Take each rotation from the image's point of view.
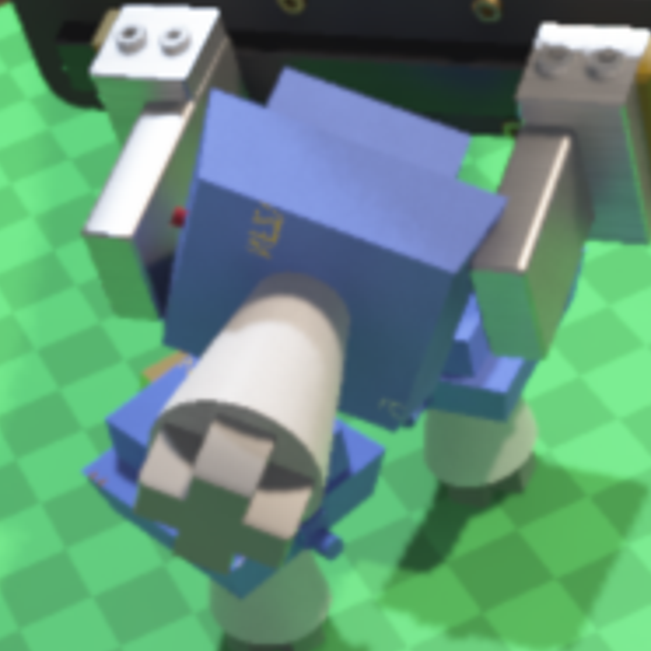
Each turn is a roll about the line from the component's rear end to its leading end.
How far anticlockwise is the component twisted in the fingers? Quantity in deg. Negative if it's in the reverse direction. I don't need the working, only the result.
-23.9
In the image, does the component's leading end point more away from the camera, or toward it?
toward
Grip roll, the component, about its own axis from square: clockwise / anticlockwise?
clockwise
